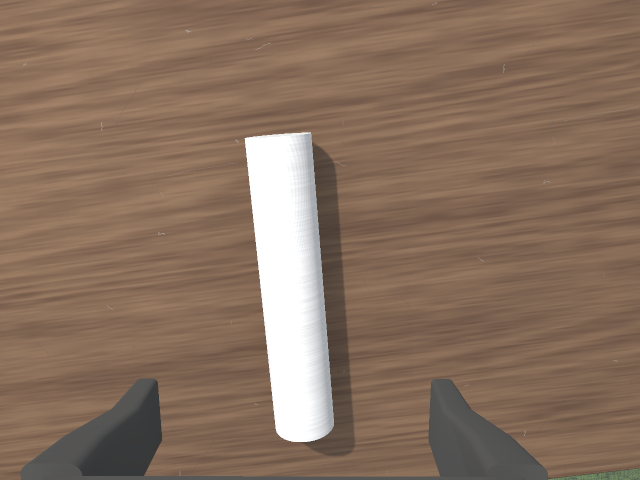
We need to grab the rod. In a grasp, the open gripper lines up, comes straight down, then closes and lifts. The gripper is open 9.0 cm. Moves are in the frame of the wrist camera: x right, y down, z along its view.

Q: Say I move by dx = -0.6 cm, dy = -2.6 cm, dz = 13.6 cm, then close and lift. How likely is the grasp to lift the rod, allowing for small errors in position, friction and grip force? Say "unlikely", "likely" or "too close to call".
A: too close to call

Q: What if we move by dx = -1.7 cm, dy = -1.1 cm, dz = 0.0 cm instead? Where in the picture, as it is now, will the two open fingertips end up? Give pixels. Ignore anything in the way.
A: [110, 378] and [379, 378]

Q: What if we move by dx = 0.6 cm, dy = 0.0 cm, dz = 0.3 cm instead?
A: [180, 408] and [445, 408]

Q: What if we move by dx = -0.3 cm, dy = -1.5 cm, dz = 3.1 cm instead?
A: [176, 348] and [406, 348]

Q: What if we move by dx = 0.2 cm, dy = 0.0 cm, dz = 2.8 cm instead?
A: [186, 388] and [420, 388]
